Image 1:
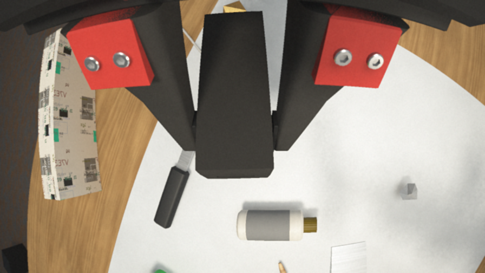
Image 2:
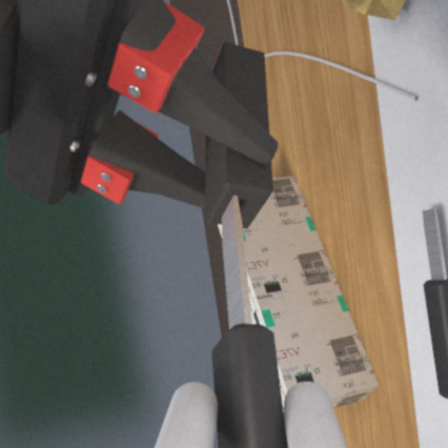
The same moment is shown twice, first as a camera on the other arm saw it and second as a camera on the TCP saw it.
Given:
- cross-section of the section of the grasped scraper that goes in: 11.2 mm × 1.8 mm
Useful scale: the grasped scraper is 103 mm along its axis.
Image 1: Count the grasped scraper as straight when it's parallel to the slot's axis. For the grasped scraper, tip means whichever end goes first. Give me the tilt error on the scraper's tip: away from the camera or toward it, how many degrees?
Toward the camera, 3°
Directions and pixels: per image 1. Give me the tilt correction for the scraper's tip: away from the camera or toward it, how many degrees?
Away from the camera, 3°
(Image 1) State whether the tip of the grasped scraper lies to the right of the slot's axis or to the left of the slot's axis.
Right
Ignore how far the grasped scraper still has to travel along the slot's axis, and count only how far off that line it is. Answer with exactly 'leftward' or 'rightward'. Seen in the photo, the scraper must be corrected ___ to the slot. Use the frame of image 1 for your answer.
leftward
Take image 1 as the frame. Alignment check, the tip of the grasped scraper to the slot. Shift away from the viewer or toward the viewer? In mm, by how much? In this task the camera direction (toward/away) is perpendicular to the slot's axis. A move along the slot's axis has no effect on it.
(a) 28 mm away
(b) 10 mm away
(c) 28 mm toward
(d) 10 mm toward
b
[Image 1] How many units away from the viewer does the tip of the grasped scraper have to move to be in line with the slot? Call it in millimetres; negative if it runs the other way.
+10
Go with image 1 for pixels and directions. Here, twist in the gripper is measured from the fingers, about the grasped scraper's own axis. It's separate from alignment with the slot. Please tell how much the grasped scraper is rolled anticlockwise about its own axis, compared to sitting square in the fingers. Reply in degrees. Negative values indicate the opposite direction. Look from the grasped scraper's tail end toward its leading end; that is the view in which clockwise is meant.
-20
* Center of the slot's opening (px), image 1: (235, 176)
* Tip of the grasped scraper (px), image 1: (348, 244)
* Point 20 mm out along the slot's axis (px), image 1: (236, 235)
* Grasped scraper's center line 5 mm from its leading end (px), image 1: (348, 260)
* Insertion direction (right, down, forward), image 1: [-0.02, -0.96, 0.28]
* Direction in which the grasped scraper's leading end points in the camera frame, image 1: [-0.04, -0.97, 0.23]
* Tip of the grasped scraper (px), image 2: (229, 206)
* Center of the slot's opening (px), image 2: (238, 209)
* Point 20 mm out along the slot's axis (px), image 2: (240, 260)
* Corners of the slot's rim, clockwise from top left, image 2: (239, 198), (249, 200), (237, 220), (227, 218)
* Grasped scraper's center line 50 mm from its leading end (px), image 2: (245, 384)
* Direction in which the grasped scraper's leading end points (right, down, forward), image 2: [-0.09, -0.89, 0.45]
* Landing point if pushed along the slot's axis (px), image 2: (227, 141)
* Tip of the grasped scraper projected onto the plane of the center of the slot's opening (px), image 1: (344, 165)
